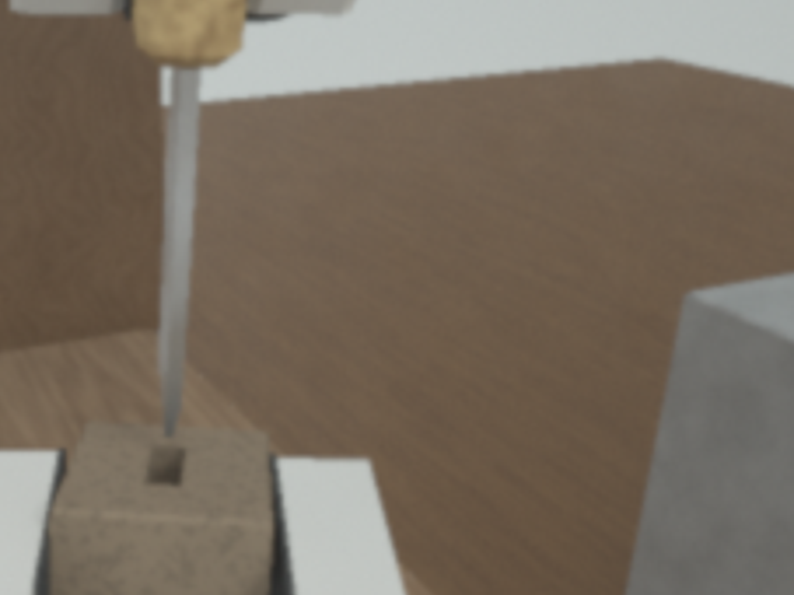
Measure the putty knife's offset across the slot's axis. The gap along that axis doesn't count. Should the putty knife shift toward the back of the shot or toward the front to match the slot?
Toward the front
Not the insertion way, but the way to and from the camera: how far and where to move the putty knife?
5.3 mm closer to the camera
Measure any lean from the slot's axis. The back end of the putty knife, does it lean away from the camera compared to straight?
No
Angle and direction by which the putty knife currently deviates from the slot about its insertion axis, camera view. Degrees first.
9° counterclockwise
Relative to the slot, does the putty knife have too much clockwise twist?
No.
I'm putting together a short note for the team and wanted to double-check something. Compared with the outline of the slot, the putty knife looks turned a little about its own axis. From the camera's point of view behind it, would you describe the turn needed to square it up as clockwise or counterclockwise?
Clockwise
